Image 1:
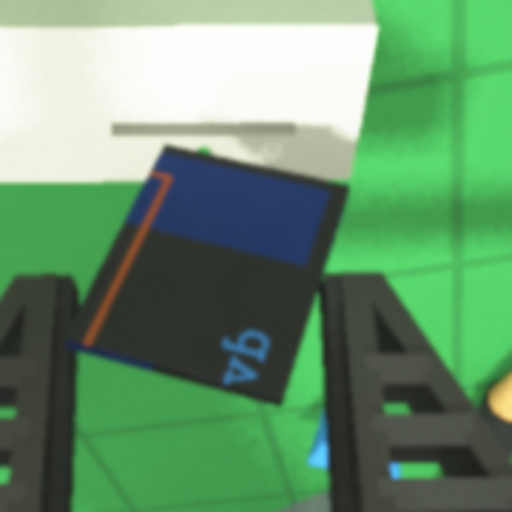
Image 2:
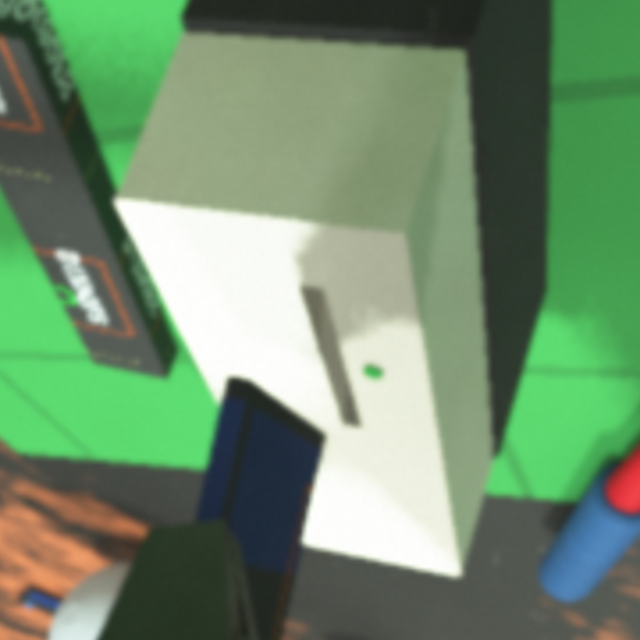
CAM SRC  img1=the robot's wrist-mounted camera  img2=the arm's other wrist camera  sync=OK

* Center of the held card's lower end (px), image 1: [255, 168]
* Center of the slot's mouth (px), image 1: [203, 129]
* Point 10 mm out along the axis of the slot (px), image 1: [204, 182]
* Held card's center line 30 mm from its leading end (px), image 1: [176, 357]
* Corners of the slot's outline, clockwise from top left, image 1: [110, 122], [296, 121], [295, 135], [111, 136]
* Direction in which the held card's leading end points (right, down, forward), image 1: [0.31, -0.76, 0.57]
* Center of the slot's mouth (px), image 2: [333, 364]
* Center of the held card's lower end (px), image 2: [283, 406]
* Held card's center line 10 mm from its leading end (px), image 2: [258, 516]
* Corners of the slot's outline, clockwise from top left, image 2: [296, 284], [323, 288], [363, 429], [342, 425]
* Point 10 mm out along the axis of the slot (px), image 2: [303, 456]
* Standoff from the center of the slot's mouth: 8.6 mm
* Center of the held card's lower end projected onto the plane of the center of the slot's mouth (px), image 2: [311, 323]
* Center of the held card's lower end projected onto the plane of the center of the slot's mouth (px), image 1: [252, 122]
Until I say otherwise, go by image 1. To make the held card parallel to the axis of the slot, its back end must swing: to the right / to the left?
Right
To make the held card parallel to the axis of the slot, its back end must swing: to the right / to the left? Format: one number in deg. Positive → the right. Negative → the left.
19
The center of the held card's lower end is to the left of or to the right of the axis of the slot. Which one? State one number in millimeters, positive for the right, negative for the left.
6.5
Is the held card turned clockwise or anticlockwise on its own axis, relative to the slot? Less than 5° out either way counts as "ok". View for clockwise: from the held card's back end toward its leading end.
ok
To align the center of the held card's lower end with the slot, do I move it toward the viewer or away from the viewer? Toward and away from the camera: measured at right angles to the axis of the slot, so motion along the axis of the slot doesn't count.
Away
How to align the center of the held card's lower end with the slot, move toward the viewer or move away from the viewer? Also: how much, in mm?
Away, 0.7 mm
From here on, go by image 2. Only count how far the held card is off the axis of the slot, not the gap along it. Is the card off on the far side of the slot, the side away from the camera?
No
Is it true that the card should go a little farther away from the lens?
Yes
